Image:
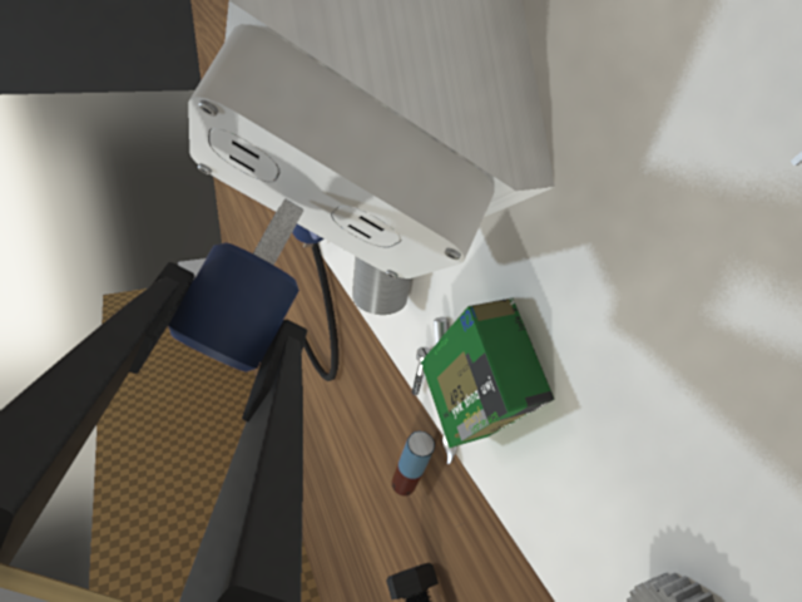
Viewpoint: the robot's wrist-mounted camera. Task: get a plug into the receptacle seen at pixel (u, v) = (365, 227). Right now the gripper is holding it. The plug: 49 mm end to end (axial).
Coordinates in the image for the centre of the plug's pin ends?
(291, 207)

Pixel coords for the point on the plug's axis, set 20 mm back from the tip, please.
(258, 266)

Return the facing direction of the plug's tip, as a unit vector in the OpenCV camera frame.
[0.44, -0.88, 0.16]

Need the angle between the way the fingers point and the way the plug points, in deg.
52

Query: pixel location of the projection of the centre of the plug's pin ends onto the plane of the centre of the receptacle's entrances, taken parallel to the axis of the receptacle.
(298, 194)

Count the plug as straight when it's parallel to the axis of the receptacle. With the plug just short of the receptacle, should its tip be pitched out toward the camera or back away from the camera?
Back away from the camera

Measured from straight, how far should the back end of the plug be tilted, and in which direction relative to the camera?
3°, toward the camera

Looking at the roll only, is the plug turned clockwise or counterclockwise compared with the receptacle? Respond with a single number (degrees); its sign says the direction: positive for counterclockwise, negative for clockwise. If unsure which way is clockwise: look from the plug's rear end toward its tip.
0

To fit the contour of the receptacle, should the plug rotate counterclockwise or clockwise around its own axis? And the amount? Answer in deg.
0°

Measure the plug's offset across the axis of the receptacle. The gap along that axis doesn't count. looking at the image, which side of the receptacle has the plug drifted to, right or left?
left

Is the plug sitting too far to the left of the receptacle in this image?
Yes
